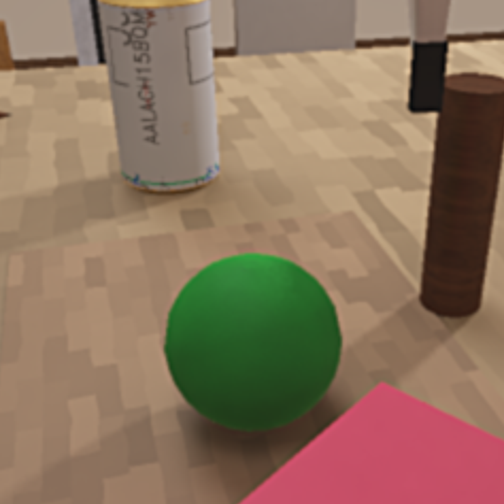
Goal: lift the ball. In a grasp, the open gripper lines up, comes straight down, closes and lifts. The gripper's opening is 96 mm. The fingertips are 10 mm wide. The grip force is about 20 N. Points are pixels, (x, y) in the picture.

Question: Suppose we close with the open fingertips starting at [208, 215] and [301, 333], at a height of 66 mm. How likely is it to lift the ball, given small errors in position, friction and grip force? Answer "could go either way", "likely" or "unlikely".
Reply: unlikely
